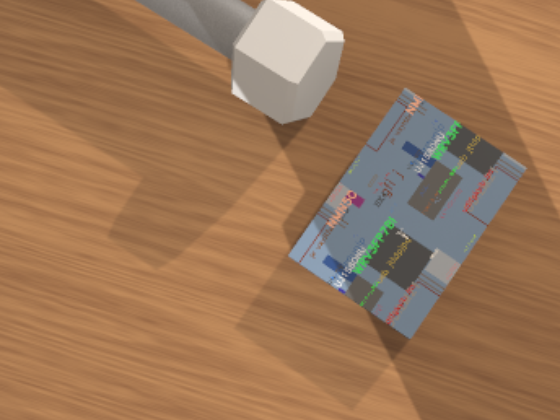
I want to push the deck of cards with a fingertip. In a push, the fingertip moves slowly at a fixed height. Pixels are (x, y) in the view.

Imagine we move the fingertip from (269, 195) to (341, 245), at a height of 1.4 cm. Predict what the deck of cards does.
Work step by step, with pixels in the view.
In the view, it goes mostly right.
The center of mass is at (407, 215).
The push's line passes below the center of mass.
Pushing right, below the center of mass, turns it counterclockwise.
Answer: It slides, and turns counterclockwise by about 20° (seen from above).
